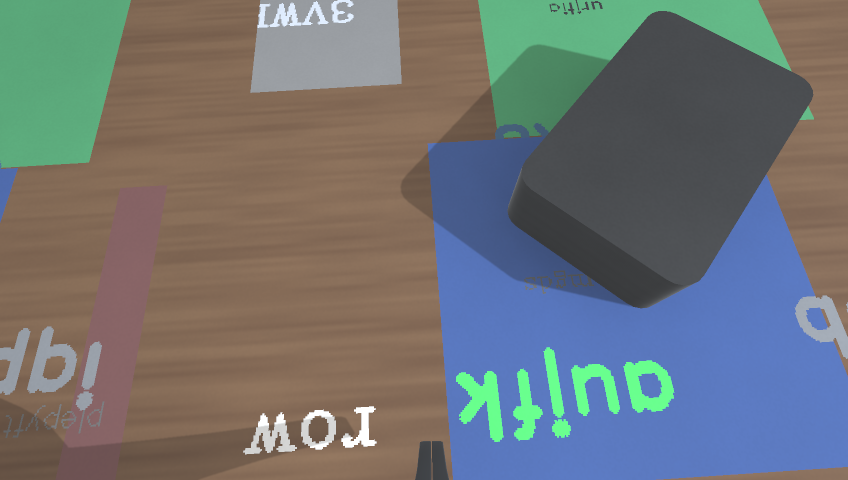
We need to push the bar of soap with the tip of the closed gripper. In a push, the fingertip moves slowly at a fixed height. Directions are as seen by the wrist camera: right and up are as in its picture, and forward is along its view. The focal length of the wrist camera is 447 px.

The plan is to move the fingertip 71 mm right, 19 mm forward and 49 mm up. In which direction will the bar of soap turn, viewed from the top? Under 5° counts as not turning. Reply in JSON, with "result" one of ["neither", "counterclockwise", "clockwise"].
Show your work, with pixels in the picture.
The push goes from [431, 448] to [703, 227].
In the picture, it goes mostly right.
The center of mass is at [652, 153]. Projected to the push's height, it's at [659, 144].
The push's line passes below the center of mass.
Pushing right, below the center of mass, turns it counterclockwise.
Answer: {"result": "counterclockwise"}
